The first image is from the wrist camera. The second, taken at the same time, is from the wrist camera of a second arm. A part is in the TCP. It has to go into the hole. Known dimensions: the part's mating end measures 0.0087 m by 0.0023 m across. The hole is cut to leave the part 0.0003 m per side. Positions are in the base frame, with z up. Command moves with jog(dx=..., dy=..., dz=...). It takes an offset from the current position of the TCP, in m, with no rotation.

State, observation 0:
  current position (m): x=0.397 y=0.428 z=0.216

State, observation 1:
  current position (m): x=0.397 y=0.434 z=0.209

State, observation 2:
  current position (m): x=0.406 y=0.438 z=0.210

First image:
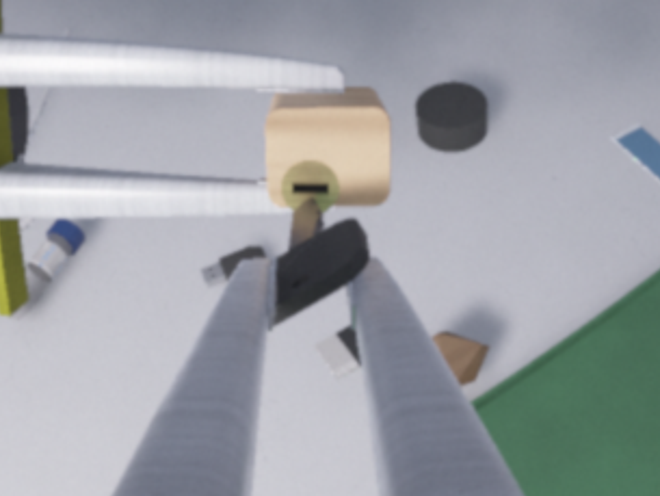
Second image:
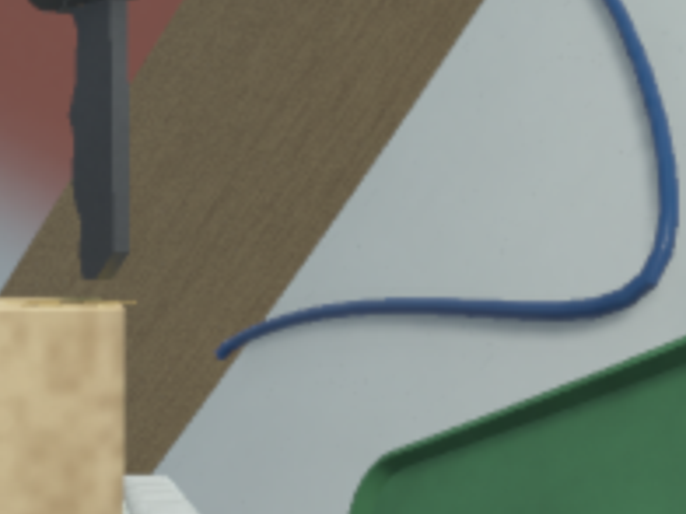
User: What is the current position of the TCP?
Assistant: x=0.406 y=0.438 z=0.210
